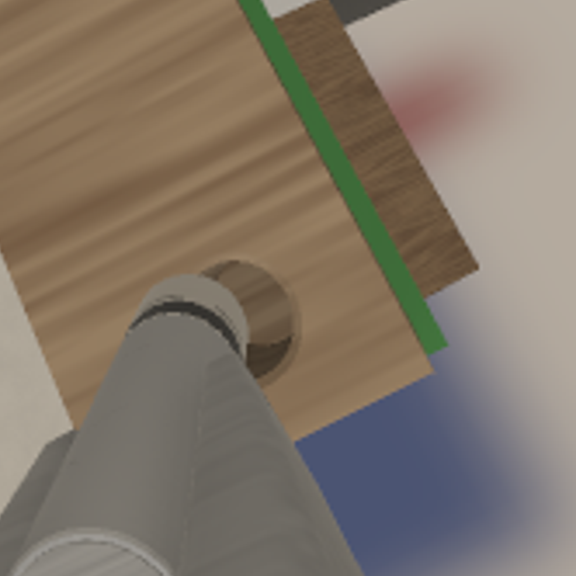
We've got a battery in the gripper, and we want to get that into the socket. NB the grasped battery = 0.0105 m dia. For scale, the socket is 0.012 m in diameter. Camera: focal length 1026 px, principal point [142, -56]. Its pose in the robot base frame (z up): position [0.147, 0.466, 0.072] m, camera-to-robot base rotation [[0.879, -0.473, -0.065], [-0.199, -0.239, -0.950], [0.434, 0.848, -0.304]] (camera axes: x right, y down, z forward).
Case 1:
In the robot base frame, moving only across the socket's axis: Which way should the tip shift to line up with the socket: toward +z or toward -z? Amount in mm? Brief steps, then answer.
Move to the right ≈ 2.6 mm, along [0.90, 0.00, 0.44]
Move toward the bottom of the picture ≈ 0.5 mm, along [-0.44, 0.00, 0.90]
z: 2.6 × 0.44 + 0.5 × 0.9 = 1.6 mm
Answer: 1.6 mm +z
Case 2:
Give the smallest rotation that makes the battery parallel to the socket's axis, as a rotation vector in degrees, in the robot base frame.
[-12, 0, -4]
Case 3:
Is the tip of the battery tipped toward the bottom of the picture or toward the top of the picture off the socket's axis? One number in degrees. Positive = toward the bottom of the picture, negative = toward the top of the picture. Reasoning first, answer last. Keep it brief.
Tip at [191, 330]
30 mm back along its center line: [139, 495]
If it were straight, that would be at [120, 384]
The difference has a component of 112.6 px toward the bottom of the picture
At about 16.97 px/mm, that's 112.6 / 16.97 = 6.6 mm
Its tail end leans asin(6.6 / 30) = 13° that way, so its tip points toward the top of the picture
Answer: -13
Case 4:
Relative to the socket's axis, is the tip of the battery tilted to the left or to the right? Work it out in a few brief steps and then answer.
Tip at [191, 330]
30 mm back along its center line: [139, 495]
If it were straight, that would be at [120, 384]
The difference has a component of 17.4 px to the right
At about 15.27 px/mm, that's 17.4 / 15.27 = 1.1 mm
Its tail end leans asin(1.1 / 30) = 2° that way, so its tip points to the left
Answer: left
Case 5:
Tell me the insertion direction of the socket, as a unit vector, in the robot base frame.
[0.00, -1.00, 0.00]
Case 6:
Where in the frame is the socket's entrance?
[235, 321]
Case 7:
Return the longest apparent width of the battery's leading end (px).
112
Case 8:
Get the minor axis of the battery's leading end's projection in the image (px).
105
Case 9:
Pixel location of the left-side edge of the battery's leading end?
[137, 329]
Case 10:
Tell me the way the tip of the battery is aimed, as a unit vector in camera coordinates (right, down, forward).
[0.16, 0.02, 0.99]
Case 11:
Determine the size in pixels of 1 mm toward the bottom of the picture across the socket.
10.2
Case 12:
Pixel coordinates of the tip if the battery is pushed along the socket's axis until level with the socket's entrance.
[210, 315]
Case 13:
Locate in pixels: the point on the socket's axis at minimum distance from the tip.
[219, 336]
